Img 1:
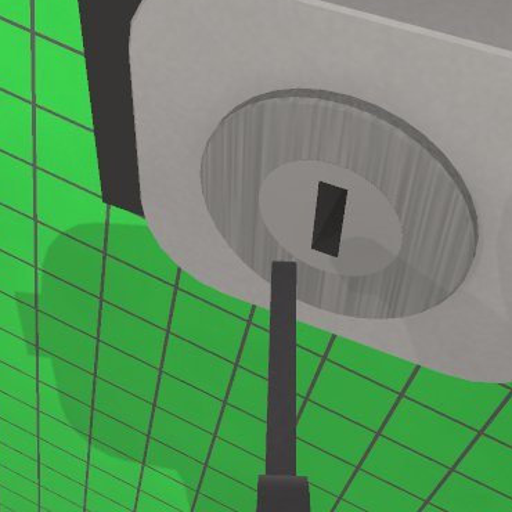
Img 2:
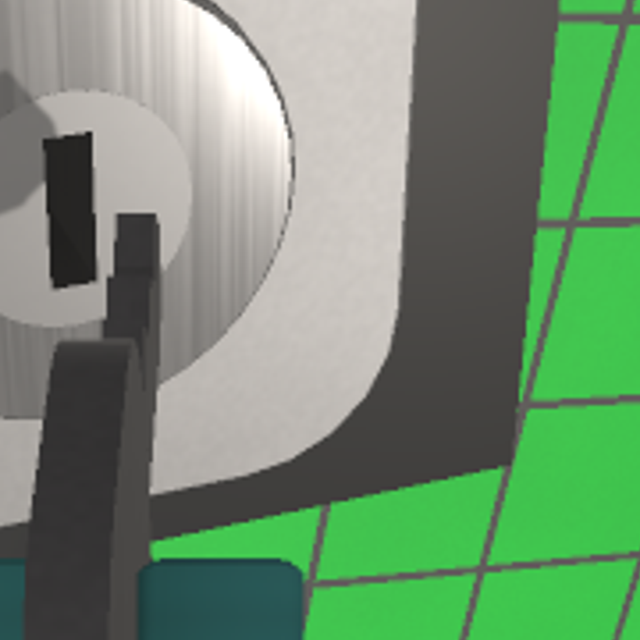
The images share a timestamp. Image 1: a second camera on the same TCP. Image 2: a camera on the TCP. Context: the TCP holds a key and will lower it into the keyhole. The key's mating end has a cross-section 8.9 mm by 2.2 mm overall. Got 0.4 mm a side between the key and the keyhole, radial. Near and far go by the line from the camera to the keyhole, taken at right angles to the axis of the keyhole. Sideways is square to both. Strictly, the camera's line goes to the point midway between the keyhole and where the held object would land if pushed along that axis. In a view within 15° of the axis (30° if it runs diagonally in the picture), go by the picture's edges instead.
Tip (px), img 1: (282, 270)
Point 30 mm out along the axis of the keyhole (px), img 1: (189, 484)
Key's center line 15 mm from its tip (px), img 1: (280, 409)
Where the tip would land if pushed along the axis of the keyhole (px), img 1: (309, 222)
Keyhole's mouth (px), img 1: (328, 220)
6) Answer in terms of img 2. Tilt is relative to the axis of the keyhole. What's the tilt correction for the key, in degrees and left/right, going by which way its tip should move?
19° left
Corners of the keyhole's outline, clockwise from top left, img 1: (319, 180), (348, 189), (337, 257), (311, 248)
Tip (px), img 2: (140, 245)
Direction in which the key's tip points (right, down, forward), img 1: [0.02, -0.67, 0.74]
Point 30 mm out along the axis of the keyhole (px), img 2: (256, 491)
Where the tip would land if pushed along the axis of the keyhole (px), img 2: (101, 189)
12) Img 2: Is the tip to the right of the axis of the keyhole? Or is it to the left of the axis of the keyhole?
Right
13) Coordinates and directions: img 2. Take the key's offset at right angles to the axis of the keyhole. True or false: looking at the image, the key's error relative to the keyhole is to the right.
True
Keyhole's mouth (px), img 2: (70, 212)
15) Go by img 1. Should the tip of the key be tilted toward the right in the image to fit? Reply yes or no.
yes
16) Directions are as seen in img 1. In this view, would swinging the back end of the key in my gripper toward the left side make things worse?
No
